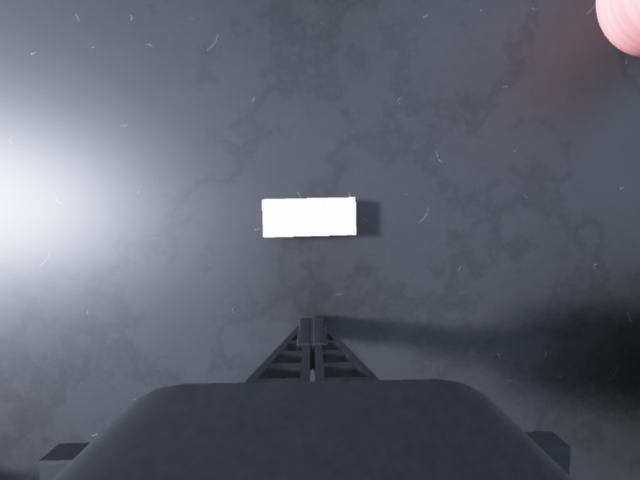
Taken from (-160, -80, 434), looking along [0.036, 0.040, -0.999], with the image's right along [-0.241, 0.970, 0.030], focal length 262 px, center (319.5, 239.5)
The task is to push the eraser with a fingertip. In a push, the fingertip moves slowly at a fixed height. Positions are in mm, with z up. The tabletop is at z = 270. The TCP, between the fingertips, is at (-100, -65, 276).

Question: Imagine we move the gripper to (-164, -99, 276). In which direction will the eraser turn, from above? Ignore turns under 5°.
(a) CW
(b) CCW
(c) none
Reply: a
